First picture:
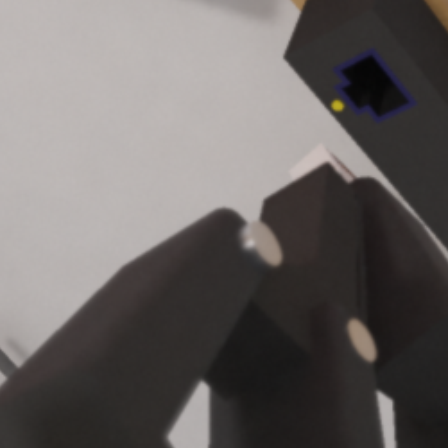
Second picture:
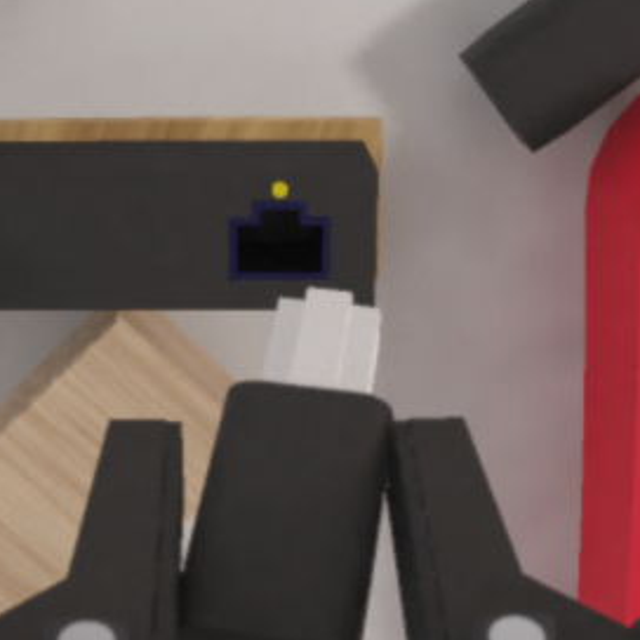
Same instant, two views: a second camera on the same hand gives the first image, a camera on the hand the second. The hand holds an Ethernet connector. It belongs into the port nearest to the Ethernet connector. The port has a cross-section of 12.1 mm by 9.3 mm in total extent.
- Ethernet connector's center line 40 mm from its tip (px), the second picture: (270, 626)
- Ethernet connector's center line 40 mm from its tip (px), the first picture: (432, 350)
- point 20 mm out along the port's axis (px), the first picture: (357, 158)
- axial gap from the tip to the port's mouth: 29.5 mm
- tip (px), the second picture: (329, 320)
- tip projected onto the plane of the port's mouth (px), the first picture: (357, 68)
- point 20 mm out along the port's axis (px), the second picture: (285, 297)

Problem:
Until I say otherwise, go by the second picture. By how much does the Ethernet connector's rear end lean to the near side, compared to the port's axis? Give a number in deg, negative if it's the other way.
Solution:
-27

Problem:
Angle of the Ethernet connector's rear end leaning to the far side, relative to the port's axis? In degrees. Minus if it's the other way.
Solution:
27
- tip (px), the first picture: (326, 177)
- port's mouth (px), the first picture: (375, 86)

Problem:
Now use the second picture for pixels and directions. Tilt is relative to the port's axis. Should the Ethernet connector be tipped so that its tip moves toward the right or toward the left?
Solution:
Its tip should move toward the left.

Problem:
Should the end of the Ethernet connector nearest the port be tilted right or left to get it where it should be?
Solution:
left
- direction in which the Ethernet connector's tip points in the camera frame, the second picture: [0.19, -0.70, 0.69]

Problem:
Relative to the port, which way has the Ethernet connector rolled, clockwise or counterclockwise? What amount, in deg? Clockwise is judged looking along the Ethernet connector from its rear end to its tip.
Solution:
0°
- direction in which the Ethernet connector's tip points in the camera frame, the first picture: [-0.33, -0.46, 0.82]
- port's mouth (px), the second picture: (279, 248)
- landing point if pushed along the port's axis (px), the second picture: (314, 246)
